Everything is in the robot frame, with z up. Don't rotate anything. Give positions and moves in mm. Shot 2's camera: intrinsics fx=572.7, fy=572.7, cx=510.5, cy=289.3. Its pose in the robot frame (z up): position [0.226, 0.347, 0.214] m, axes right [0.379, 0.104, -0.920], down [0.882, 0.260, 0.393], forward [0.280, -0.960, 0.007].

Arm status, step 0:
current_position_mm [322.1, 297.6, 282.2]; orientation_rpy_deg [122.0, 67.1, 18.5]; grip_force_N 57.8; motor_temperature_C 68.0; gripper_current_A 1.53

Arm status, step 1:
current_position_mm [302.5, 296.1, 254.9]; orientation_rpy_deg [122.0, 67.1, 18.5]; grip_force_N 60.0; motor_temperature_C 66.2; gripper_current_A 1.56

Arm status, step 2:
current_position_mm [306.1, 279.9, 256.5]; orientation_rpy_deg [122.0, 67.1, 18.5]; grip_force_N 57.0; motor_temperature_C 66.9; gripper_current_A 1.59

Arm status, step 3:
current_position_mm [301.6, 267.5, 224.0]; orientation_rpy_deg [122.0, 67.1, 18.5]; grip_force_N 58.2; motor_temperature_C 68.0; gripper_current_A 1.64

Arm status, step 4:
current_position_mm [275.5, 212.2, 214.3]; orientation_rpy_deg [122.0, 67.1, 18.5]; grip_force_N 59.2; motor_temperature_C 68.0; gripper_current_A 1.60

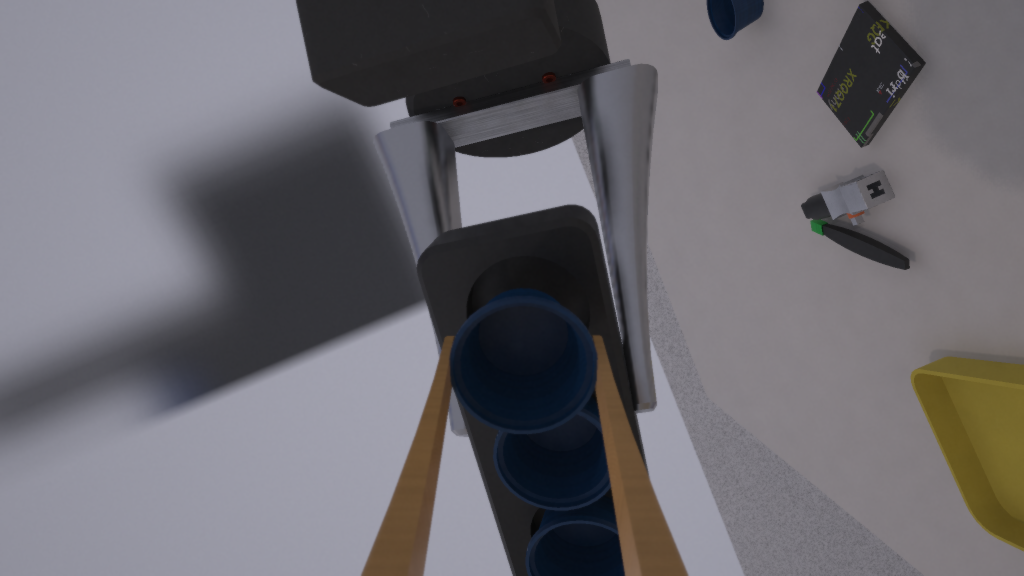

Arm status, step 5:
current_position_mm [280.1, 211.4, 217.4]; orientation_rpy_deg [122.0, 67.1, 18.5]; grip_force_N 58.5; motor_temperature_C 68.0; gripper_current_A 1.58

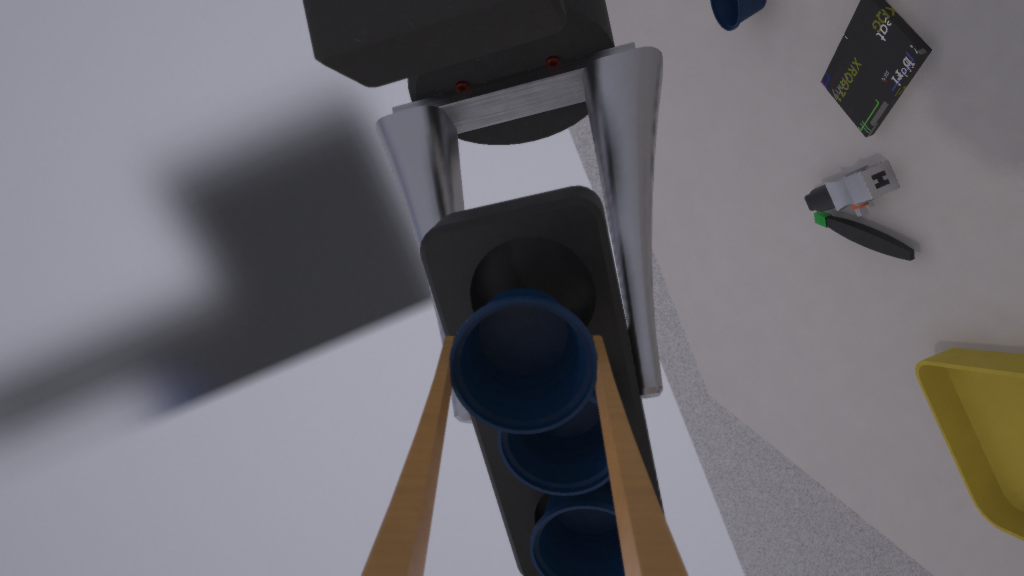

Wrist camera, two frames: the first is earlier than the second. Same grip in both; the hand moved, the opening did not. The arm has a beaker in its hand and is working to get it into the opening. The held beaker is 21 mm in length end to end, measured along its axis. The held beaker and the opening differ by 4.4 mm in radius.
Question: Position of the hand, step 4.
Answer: [275.5, 212.2, 214.3]
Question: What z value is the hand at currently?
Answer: 217.4
